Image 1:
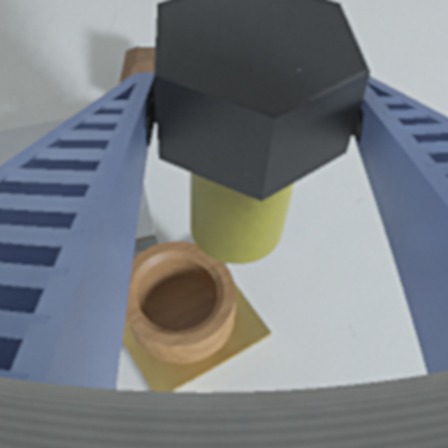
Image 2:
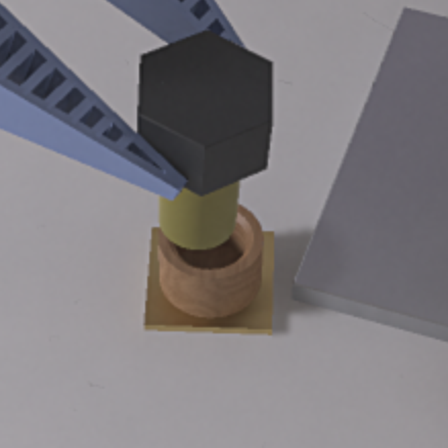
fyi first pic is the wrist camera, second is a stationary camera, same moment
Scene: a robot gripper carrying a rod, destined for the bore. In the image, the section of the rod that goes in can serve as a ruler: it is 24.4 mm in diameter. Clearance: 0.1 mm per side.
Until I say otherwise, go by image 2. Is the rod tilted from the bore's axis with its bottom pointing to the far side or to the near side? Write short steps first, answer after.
If it were straight, the rod would be seen about 41° from end-on
It's seen about 36° from end-on
Its back end leans 41 - 36 = 5° to the near side, so its bottom points to the far side
Answer: far side
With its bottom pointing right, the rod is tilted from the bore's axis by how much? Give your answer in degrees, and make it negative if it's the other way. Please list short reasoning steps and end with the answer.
Bottom at [197, 219]
50 mm back along its center line: [204, 116]
If it were straight, that would be at [196, 104]
The difference has a component of 7.5 px right
At about 3.53 px/mm, that's 7.5 / 3.53 = 2.1 mm
Its back end leans asin(2.1 / 50) = 2° that way, so its bottom points left
Answer: -2
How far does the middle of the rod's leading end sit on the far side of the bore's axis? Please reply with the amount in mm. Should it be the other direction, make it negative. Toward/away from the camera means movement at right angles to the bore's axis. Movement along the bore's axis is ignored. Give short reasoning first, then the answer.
Image 2: bottom at [197, 219], bore at [210, 237]
Image 1: bottom at [236, 227], bore at [176, 291]
Let g be the gap along the axis, d the offset away from image 2's camera, and s the offset to the right in image 2
s ≈ -4.4 mm
In image 2 it looks 5.3 mm out along the axis: 0.64 g + 0.77 d + 0.01 s = 5.3
In image 1 it looks 18.5 mm across the axis (right is positive): -0.93 d - 0.38 s = 18.5
Solving: g = 30.1 mm, d = -18.1 mm
Answer: -18.1
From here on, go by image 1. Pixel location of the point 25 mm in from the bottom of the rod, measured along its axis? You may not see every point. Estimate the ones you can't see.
[243, 166]
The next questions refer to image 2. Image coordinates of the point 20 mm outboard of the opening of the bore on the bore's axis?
[211, 197]
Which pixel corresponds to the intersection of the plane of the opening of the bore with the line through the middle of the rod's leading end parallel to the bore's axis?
[197, 279]
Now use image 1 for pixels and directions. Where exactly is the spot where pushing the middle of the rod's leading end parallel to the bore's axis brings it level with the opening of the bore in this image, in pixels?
[234, 272]
